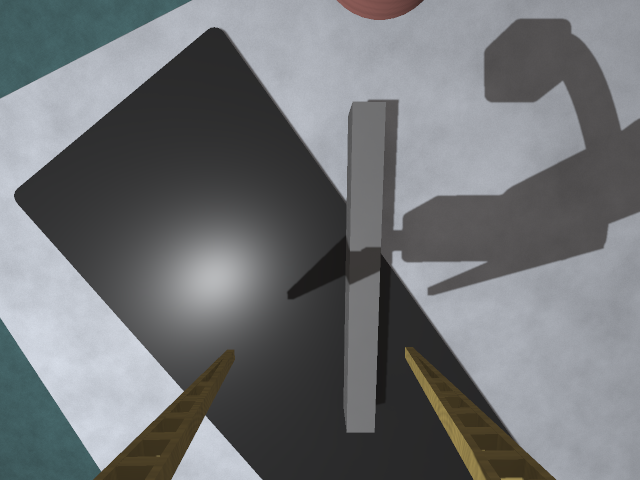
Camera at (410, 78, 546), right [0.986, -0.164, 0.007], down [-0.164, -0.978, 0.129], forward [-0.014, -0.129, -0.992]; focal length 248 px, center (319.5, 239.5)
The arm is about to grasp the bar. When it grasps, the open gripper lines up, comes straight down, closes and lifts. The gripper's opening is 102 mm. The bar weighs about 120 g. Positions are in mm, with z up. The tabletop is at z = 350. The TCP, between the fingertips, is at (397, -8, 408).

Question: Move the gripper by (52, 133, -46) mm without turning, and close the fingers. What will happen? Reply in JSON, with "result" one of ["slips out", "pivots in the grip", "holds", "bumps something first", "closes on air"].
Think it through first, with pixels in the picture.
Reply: Open fingertips: (288, 133) and (431, 131)
Their height above the table: 12 mm
Way in: clear.
The fingers overlap it by 14 mm from their tips.
Width at the pads: 21 mm
Once gripped, the pads press on it head-on.
Weight: about 120 g
Center of mass: (361, 276), 106 mm horizontally from the middle of where it's gripped
The pads can hold that.
Answer: {"result": "holds"}

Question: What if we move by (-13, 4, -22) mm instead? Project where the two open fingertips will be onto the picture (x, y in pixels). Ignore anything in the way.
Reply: (225, 333) and (373, 331)

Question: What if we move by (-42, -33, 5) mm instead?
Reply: (173, 421) and (345, 419)
